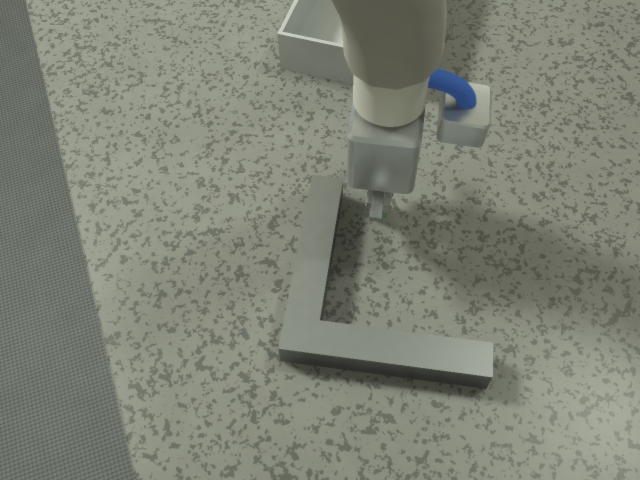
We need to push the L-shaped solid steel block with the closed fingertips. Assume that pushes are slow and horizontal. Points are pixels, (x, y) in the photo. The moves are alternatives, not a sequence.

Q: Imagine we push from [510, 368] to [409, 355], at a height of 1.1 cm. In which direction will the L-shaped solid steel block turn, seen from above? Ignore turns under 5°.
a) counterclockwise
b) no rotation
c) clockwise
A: c

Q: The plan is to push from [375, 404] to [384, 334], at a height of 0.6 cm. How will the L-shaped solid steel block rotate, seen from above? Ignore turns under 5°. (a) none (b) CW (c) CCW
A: c

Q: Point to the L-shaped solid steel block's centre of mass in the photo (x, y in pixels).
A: [351, 302]
